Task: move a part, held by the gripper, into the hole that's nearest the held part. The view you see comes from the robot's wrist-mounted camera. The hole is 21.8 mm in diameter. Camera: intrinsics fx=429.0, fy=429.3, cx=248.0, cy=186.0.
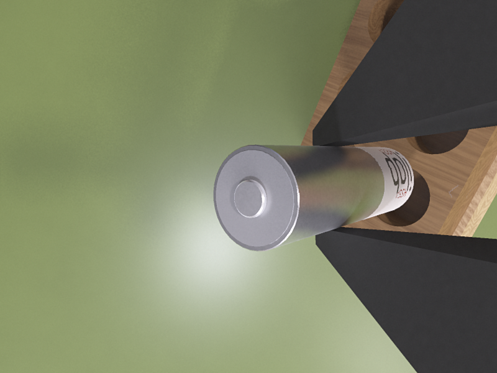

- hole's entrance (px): [398, 196]
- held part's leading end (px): [381, 179]
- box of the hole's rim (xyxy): [368, 165, 430, 226]
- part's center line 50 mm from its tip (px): [303, 191]
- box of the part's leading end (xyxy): [350, 147, 414, 211]
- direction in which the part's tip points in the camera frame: [0.61, -0.07, 0.79]
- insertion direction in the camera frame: [0.61, -0.01, 0.79]
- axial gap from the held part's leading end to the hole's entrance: 17.3 mm
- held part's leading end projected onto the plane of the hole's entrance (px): [398, 179]
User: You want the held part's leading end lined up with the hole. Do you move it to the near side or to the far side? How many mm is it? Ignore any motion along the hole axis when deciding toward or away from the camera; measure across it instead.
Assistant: far side, 0.5 mm
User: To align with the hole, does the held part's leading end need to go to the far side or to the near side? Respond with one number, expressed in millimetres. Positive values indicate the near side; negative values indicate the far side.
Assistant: -0.5
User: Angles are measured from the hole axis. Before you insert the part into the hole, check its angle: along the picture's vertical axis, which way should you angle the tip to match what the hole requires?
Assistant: Down
